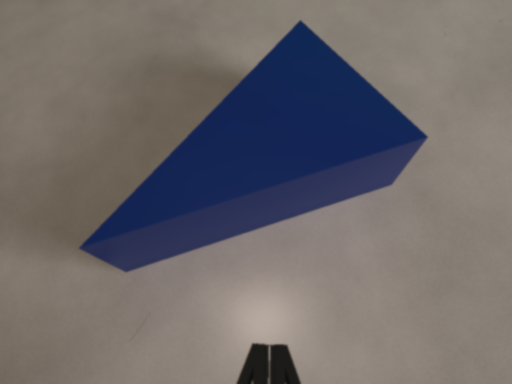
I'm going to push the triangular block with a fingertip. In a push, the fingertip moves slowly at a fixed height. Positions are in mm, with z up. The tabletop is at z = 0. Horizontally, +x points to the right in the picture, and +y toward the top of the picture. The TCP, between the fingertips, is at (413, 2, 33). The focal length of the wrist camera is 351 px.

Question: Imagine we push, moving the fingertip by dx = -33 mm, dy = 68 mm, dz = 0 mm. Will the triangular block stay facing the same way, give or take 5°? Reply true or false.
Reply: false

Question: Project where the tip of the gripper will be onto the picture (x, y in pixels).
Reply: (175, 145)

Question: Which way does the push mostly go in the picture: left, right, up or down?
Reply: up

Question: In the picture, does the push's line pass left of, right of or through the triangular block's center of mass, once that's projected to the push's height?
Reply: Left of it
